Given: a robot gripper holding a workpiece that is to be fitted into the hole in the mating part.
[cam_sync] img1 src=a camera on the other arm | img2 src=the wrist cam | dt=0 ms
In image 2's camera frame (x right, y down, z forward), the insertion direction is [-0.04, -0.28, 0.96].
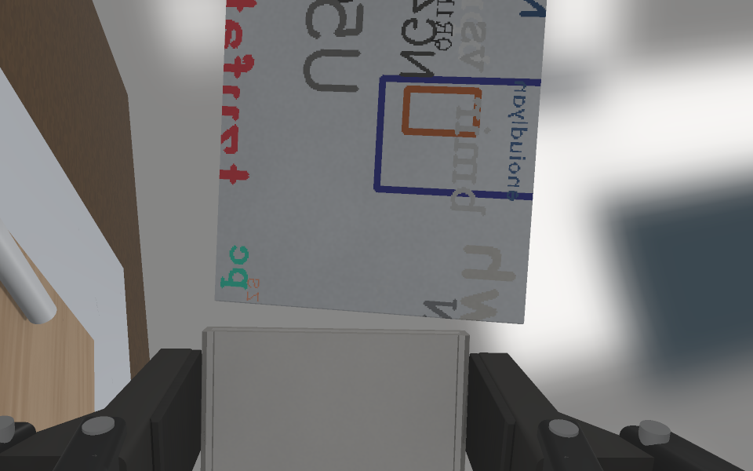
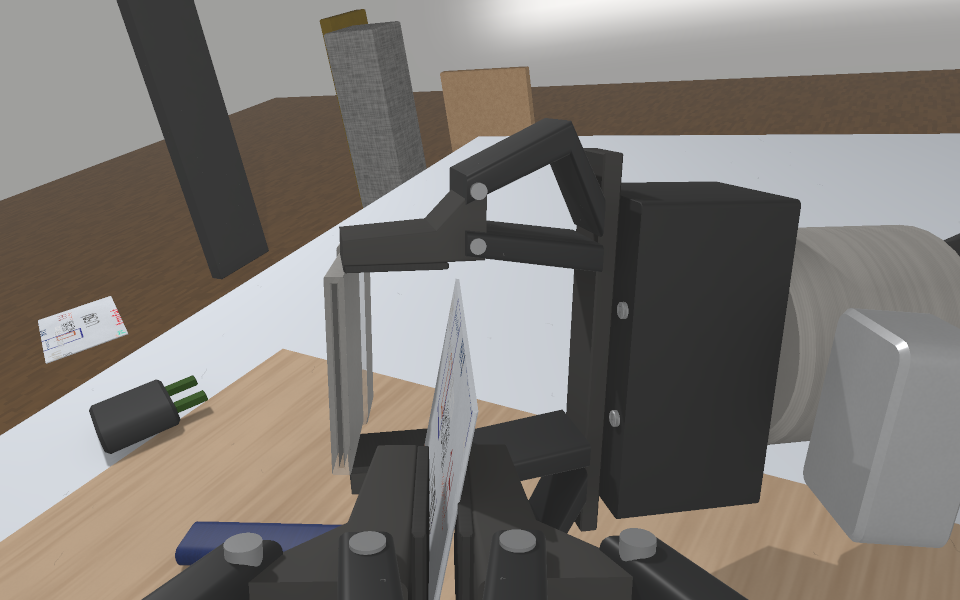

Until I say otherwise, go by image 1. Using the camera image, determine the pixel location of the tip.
[364, 312]
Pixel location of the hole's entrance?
[337, 330]
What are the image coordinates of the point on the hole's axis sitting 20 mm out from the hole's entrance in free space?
[339, 241]
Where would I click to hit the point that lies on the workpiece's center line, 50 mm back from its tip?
[380, 18]
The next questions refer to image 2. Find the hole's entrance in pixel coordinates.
[337, 380]
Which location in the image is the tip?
[438, 377]
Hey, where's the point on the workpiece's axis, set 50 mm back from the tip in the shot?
[440, 465]
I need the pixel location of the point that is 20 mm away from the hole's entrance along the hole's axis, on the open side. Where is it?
[327, 410]
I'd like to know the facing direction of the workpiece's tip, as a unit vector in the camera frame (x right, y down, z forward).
[-0.05, -0.25, 0.97]
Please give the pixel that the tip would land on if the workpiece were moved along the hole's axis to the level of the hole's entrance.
[438, 364]
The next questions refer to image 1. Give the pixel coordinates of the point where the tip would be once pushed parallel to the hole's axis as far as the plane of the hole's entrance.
[363, 365]
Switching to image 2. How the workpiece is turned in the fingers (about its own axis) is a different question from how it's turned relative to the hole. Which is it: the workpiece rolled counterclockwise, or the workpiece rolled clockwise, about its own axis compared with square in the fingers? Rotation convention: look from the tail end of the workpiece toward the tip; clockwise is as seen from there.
Clockwise
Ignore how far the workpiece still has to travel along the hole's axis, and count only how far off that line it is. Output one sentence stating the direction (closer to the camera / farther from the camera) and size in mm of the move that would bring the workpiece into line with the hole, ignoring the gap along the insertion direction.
Move it 10 mm farther from the camera.
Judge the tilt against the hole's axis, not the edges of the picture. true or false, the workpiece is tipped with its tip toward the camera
false
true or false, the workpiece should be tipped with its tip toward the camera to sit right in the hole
true
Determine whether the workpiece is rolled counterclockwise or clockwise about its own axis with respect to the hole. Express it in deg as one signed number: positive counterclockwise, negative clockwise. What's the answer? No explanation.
-10
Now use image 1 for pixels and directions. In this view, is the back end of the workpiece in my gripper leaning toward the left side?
No
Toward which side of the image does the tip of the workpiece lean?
Left
